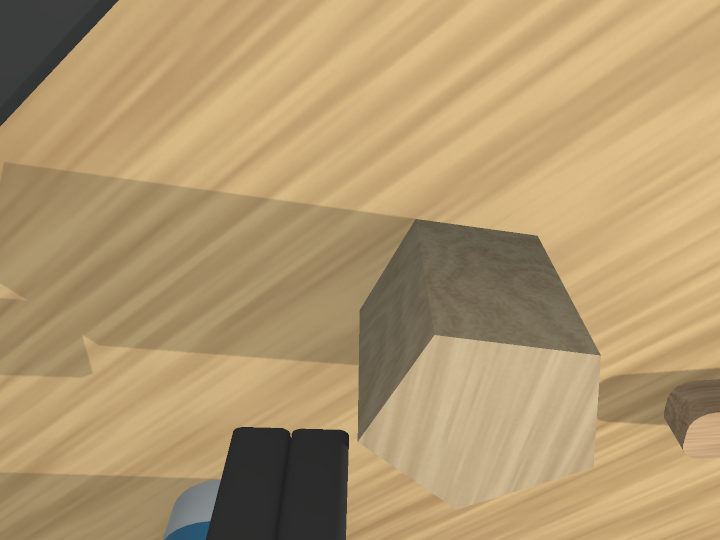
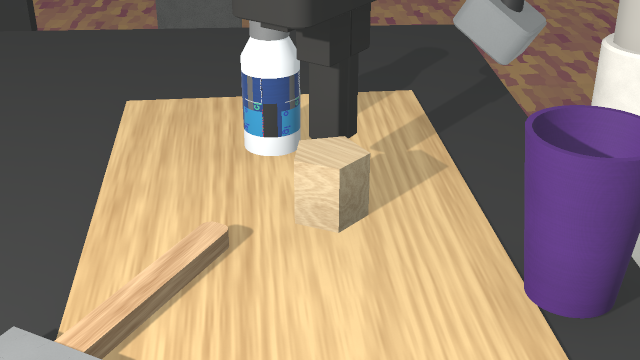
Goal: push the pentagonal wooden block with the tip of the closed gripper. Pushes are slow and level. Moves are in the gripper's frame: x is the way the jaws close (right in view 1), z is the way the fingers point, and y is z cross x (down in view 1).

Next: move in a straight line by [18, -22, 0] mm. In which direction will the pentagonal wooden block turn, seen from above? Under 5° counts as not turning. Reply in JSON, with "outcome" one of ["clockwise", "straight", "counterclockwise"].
{"outcome": "clockwise"}

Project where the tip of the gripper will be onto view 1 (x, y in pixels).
[378, 390]

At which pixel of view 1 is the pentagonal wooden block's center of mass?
[470, 353]

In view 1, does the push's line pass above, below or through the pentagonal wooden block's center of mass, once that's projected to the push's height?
Above it

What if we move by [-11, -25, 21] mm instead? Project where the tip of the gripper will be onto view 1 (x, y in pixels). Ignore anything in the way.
[254, 312]

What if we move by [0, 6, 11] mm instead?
[298, 439]

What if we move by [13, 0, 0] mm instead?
[350, 461]

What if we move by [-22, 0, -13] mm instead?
[181, 509]

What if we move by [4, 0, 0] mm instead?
[310, 460]
